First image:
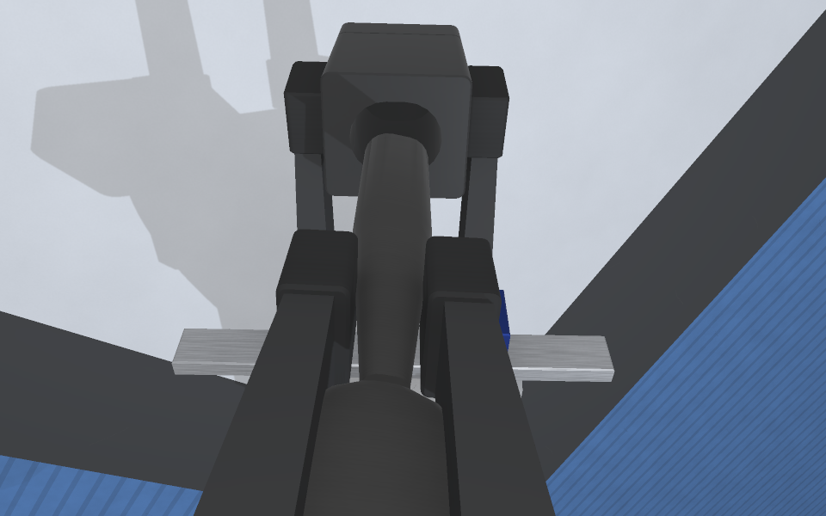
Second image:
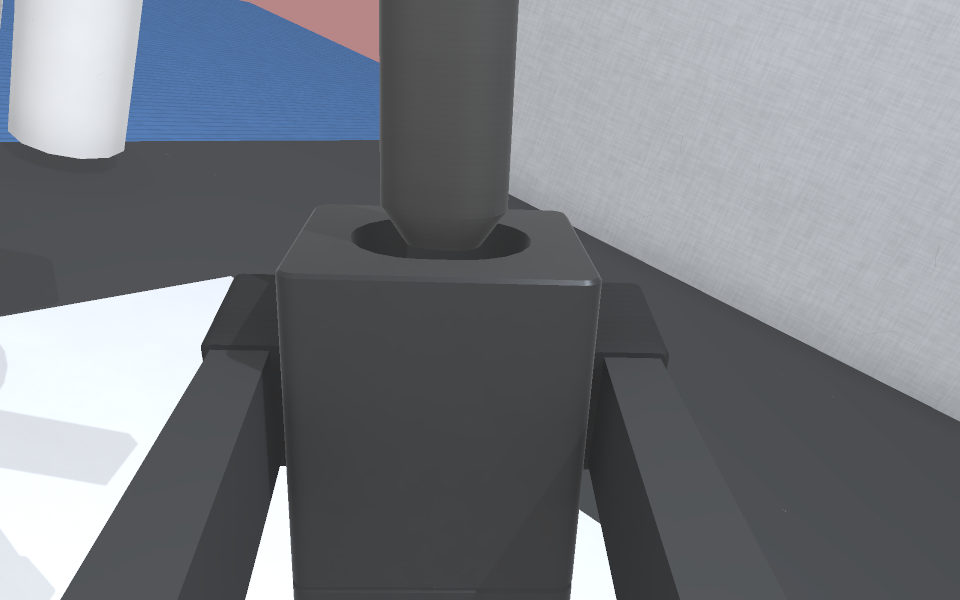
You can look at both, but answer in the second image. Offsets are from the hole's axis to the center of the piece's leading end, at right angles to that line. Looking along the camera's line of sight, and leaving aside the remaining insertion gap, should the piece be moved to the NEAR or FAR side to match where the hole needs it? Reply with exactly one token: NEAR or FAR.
FAR
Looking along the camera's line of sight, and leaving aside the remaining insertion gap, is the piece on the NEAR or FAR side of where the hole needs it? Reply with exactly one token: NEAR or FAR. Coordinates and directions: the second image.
NEAR
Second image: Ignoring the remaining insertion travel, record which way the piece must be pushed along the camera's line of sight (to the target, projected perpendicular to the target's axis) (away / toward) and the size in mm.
Away, 2.6 mm
